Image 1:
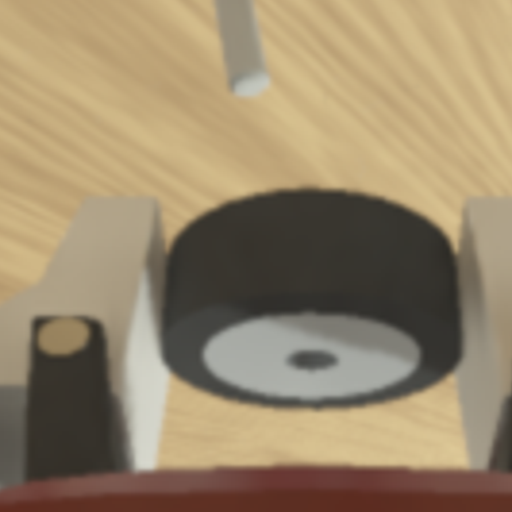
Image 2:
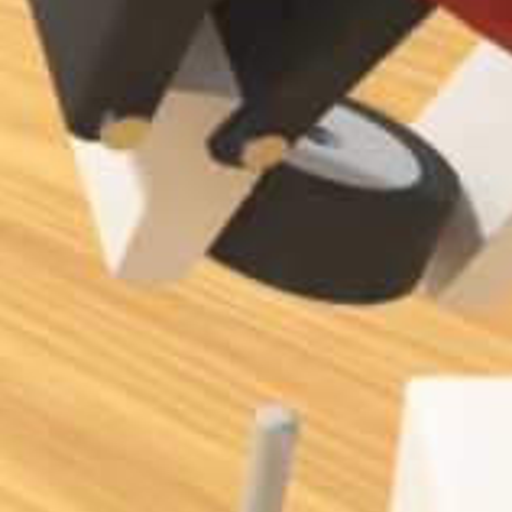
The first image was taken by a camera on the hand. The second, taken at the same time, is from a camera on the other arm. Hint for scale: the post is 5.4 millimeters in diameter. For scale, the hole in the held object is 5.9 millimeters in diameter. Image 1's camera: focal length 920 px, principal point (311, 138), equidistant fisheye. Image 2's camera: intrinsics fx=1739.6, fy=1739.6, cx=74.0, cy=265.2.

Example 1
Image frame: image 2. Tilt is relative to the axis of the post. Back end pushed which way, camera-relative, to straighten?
Toward the camera.
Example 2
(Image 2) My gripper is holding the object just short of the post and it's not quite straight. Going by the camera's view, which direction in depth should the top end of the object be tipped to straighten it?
Toward the camera
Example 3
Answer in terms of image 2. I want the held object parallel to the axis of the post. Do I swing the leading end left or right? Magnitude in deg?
right, 11 degrees
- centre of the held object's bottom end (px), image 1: (311, 262)
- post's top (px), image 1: (249, 87)
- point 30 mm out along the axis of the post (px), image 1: (292, 303)
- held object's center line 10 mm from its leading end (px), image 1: (311, 341)
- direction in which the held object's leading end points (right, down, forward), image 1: [0.00, -0.80, 0.59]
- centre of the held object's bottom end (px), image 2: (281, 229)
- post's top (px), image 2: (279, 414)
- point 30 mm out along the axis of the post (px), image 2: (320, 192)
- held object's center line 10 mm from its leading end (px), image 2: (312, 153)
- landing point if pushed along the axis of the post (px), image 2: (248, 410)
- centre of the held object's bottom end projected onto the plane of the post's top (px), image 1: (275, 91)
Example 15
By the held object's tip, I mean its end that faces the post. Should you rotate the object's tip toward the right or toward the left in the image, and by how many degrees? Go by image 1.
Toward the left, 11°
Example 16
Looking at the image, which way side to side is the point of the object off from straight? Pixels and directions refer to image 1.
Right
